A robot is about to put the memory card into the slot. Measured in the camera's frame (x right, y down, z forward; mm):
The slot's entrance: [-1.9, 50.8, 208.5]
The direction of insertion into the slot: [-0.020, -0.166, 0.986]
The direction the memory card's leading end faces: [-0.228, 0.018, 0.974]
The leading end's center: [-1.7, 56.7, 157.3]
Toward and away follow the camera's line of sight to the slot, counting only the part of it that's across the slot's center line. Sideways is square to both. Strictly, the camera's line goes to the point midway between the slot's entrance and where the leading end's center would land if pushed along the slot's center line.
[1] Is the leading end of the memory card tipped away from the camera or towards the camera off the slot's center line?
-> away

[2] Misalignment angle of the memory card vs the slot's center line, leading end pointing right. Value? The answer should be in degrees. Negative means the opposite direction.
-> -12.3

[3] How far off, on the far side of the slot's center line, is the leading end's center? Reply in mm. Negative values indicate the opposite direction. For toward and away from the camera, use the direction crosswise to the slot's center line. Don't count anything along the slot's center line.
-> -2.7

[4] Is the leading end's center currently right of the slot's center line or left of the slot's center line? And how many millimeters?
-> left, 0.8 mm
